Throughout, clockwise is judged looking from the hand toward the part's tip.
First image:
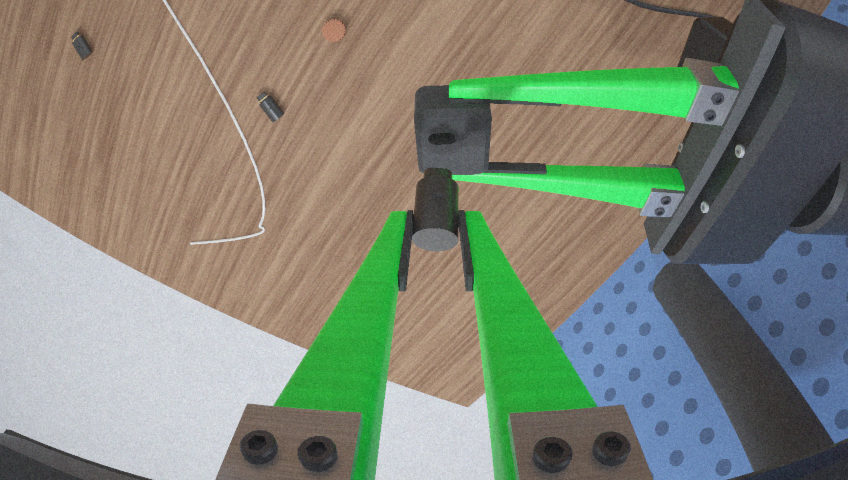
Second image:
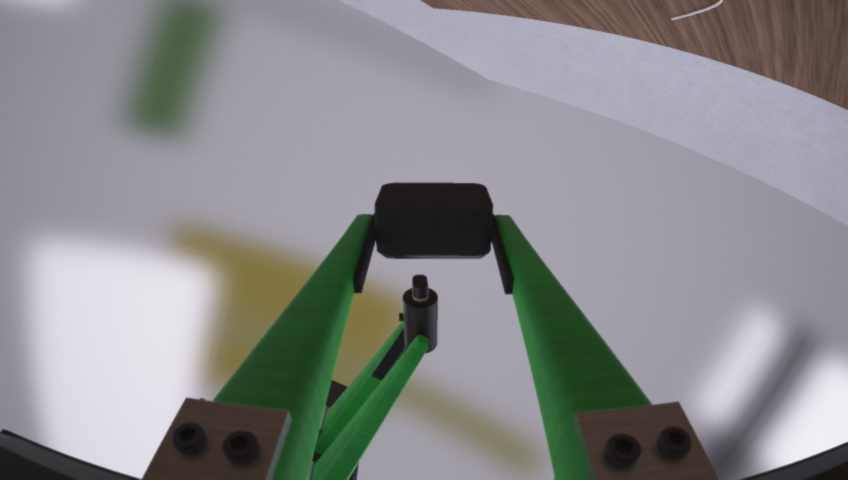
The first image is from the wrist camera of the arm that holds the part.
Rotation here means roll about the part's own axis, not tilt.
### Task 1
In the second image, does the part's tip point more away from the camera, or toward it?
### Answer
toward
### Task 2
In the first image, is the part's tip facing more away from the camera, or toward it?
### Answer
away
